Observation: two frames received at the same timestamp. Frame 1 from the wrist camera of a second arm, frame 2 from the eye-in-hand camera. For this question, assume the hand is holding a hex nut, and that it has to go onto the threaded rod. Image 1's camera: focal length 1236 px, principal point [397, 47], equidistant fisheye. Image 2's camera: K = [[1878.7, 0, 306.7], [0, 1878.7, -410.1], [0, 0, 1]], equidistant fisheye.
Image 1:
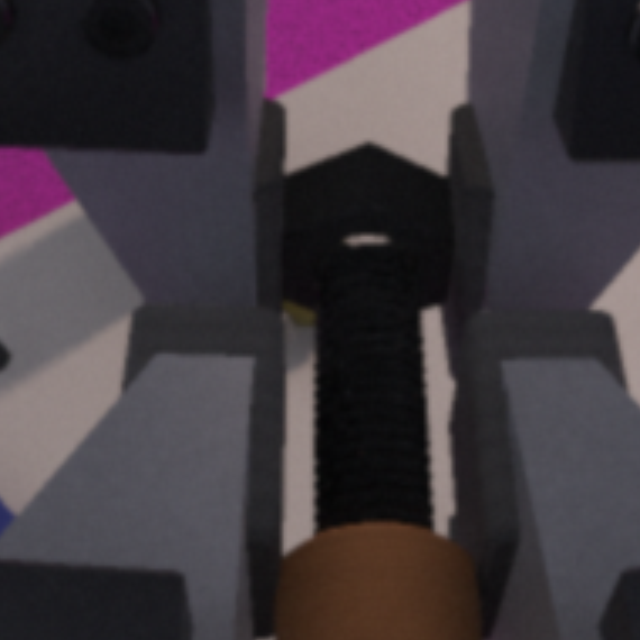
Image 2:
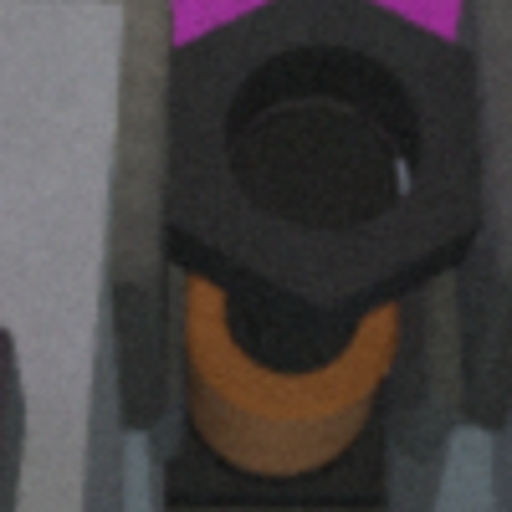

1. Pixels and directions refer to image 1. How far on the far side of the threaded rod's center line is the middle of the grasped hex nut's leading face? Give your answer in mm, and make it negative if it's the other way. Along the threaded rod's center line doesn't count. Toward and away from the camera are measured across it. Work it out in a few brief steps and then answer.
Image 1: leading end at [366, 273], threaded rod at [367, 275]
Image 2: leading end at [314, 184], threaded rod at [315, 184]
Let g be the gap along the axis, d the offset away from image 1's camera, and s the offset to the right in image 1
s ≈ 0.0 mm
In image 1 it looks 0.2 mm out along the axis: 0.75 g - 0.66 d = 0.2
In image 2 it looks 0.0 mm out along the axis: 0.3 g + 0.95 d + 0.11 s = 0.0
Solving: g = 0.2 mm, d = -0.1 mm
Answer: -0.1

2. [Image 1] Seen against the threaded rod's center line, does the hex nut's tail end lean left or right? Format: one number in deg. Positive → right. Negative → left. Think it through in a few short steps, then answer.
Leading end at [366, 273]
10 mm back along its center line: [364, 181]
If it were straight, that would be at [364, 181]
The difference has a component of 0.1 px right
At about 12.27 px/mm, that's 0.1 / 12.27 = 0.0 mm
Its tail end leans asin(0.0 / 10) = 0° that way
Answer: 0
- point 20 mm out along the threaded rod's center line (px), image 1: [362, 104]
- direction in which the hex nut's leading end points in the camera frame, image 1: [0.04, 0.61, -0.79]
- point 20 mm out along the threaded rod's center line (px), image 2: [345, 15]
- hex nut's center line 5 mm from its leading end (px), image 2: [321, 149]
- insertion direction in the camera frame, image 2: [-0.05, 0.58, 0.82]
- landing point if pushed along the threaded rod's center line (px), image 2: [314, 185]
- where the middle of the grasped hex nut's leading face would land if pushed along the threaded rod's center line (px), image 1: [366, 274]
